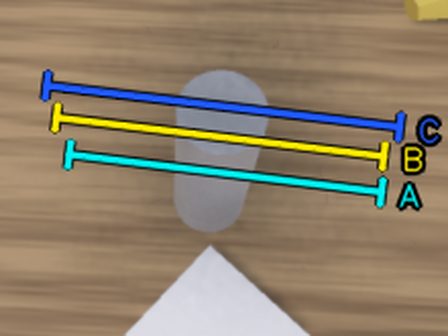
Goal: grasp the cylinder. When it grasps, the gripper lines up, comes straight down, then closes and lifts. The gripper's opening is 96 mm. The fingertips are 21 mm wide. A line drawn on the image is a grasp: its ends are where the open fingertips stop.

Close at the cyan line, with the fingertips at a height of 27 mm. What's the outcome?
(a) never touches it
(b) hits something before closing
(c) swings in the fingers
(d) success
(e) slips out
d
